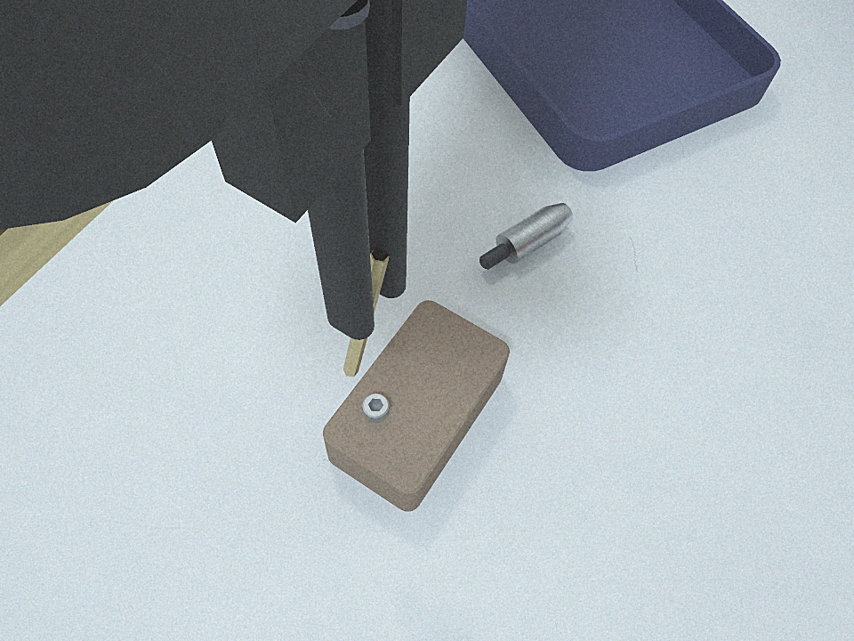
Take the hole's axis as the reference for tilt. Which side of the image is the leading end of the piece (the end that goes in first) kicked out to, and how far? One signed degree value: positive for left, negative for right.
9.6°
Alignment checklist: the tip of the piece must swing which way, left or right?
right
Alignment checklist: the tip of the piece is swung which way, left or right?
left
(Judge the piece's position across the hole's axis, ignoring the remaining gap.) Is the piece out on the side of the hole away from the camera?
No
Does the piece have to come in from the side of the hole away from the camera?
No
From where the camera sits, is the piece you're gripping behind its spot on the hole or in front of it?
In front
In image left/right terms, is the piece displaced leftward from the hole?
Yes
